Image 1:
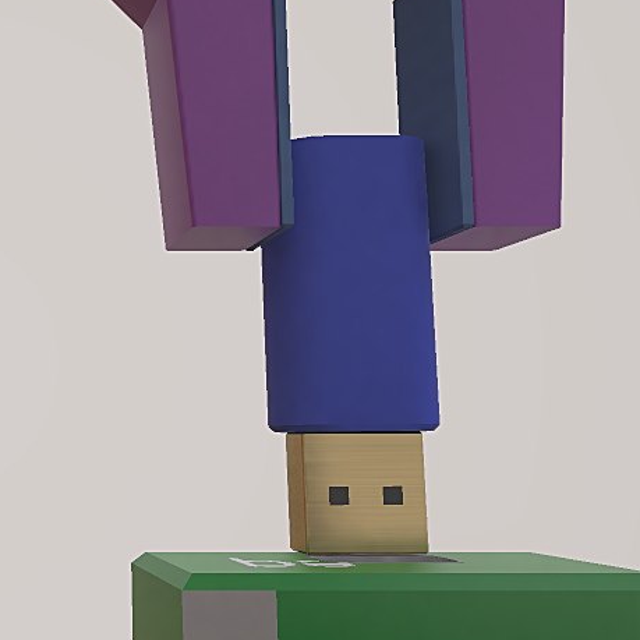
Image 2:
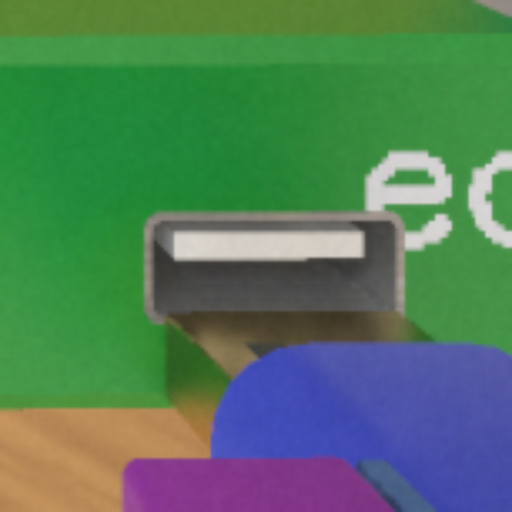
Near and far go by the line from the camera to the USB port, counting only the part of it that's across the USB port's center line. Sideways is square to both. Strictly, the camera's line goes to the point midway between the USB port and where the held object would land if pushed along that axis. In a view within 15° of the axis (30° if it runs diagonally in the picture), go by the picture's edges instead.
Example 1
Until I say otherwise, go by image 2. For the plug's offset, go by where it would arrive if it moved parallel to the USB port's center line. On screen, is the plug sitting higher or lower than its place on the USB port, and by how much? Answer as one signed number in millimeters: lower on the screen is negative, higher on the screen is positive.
-4.3 mm
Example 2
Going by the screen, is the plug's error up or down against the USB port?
The error is down on the screen.
